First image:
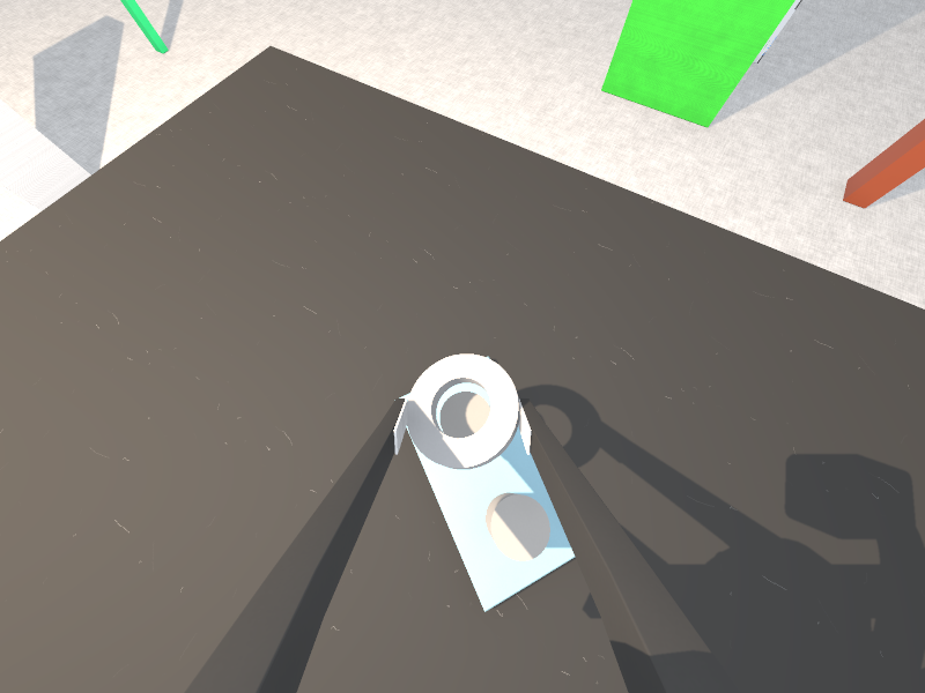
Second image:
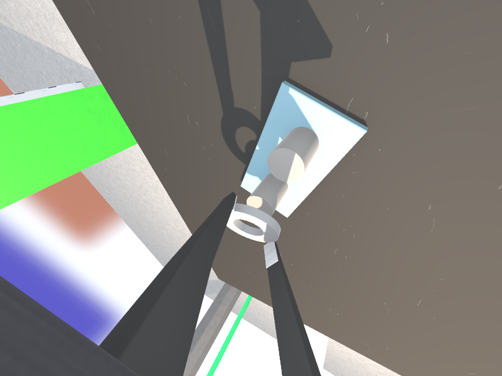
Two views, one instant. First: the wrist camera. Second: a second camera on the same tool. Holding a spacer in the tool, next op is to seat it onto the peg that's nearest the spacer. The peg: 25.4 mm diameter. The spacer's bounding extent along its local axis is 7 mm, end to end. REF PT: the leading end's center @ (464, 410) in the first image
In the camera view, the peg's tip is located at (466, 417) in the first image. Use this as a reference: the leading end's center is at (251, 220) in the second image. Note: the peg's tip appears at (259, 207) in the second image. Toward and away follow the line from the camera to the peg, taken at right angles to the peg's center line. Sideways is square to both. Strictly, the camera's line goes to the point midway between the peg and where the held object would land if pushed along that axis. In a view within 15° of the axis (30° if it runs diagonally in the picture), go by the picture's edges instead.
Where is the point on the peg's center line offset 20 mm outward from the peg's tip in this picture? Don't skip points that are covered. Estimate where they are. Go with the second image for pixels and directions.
(247, 224)
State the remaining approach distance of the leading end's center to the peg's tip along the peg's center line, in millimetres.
15 mm
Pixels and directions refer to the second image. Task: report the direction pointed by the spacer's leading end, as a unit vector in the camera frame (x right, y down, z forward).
[0.36, -0.77, 0.52]
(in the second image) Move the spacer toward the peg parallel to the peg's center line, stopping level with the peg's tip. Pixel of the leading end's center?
(259, 208)
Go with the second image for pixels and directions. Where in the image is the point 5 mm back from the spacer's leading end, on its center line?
(249, 226)
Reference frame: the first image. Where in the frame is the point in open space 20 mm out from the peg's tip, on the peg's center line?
(466, 408)
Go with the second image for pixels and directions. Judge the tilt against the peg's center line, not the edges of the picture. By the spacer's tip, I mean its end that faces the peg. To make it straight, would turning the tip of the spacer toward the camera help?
No
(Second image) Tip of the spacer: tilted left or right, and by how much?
Left by 12°
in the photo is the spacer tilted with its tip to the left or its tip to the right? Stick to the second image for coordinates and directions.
left
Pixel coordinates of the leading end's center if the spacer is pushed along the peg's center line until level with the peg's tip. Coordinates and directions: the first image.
(464, 417)
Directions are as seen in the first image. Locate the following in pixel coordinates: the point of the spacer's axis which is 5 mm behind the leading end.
(461, 407)
